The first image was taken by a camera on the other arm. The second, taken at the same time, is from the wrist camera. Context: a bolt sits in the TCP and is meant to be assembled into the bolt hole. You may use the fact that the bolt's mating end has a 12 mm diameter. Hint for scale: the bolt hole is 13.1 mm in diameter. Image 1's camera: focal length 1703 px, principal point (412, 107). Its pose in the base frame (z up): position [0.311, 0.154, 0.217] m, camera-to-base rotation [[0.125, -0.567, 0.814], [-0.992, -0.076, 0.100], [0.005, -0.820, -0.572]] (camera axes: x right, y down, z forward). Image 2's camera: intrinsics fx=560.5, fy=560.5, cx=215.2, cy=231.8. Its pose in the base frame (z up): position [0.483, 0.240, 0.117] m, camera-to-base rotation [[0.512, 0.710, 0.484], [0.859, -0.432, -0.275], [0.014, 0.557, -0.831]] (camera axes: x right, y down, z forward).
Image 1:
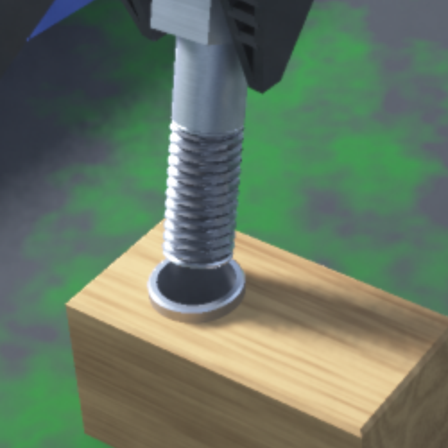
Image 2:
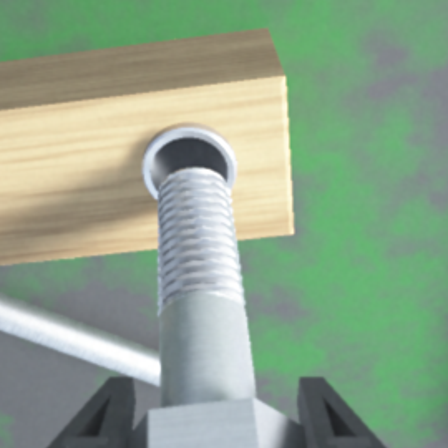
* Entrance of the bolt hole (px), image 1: (196, 278)
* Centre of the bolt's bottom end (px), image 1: (198, 254)
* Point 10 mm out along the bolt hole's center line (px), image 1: (192, 231)
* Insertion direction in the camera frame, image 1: [-0.01, 0.82, 0.57]
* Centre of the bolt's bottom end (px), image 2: (193, 193)
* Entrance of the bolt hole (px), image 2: (189, 173)
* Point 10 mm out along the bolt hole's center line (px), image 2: (187, 204)
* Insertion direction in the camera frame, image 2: [-0.01, -0.56, 0.83]
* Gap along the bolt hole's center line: 3.9 mm
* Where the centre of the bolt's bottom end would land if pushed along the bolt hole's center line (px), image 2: (193, 181)
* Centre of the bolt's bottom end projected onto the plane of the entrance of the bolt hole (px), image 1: (199, 272)
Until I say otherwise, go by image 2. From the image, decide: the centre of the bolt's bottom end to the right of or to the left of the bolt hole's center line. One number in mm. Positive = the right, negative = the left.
0.9
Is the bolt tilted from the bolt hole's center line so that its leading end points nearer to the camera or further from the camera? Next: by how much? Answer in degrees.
14.5° nearer
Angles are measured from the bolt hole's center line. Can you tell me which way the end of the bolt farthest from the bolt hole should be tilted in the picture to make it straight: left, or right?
Left
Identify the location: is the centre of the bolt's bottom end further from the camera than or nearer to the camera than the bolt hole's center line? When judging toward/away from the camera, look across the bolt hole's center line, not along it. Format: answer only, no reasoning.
Further
